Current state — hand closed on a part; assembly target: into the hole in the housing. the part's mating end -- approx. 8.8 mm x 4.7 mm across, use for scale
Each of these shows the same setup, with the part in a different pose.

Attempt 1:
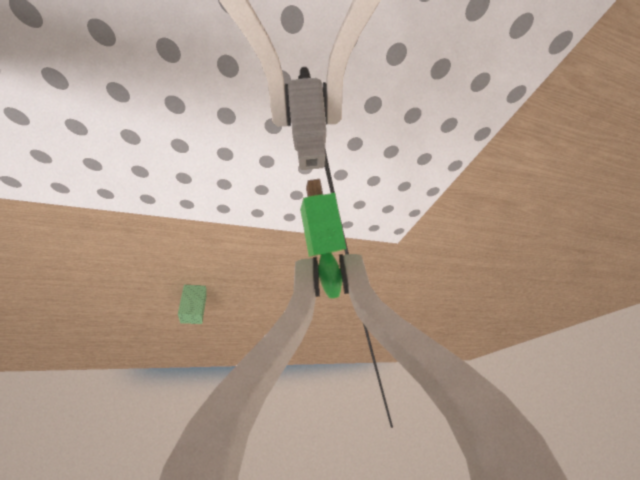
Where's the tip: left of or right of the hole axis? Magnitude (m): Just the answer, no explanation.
0.0004 m left
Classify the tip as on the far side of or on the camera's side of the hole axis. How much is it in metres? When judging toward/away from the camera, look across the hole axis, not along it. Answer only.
0.0178 m to the camera's side

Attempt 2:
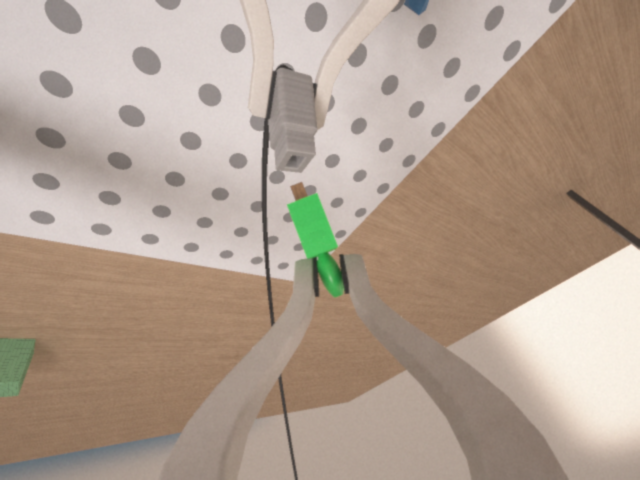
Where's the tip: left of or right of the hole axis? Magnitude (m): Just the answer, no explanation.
0.0000 m
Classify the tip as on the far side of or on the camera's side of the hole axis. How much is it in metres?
0.0000 m

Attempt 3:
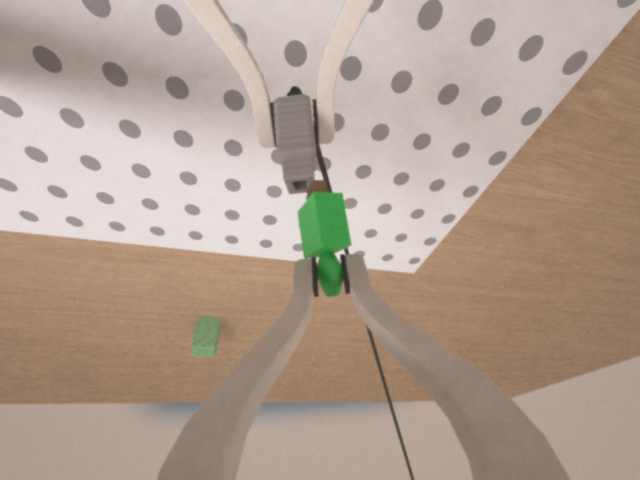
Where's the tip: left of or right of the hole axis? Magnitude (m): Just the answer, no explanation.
0.0058 m right
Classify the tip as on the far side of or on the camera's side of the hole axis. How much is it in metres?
0.0008 m to the camera's side
